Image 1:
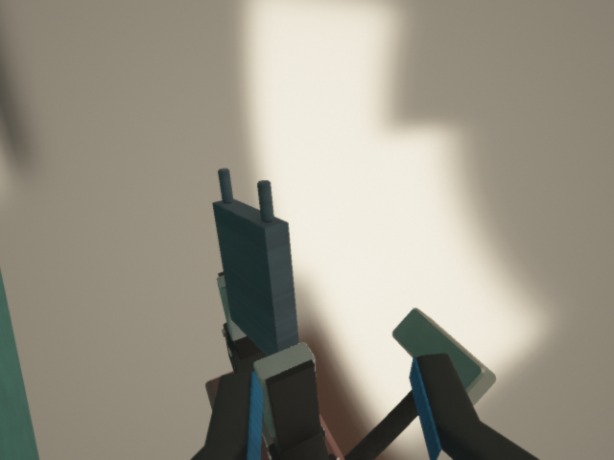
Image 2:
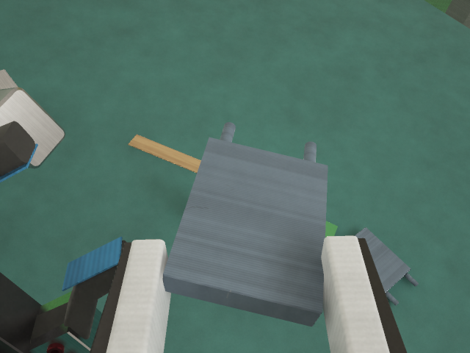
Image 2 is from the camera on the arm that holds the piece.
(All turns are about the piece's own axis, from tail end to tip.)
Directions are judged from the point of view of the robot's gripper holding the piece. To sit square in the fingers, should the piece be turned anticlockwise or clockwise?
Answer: anticlockwise
